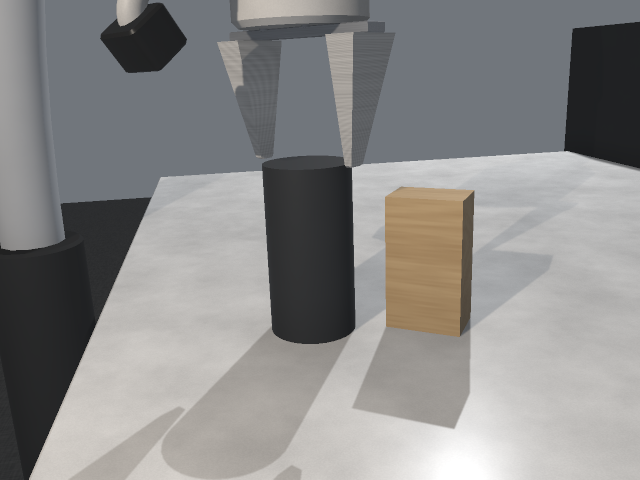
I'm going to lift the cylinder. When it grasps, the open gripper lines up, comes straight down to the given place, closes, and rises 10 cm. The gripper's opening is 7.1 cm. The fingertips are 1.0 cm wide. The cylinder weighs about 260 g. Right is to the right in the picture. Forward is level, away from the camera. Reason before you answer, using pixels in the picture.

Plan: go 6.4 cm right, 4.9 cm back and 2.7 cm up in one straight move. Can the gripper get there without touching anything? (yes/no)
Path of the gripper's tip: (306, 162) to (420, 122)
Height above the table: 11.3 cm to 14.0 cm
Nothing is in the way.
Answer: yes
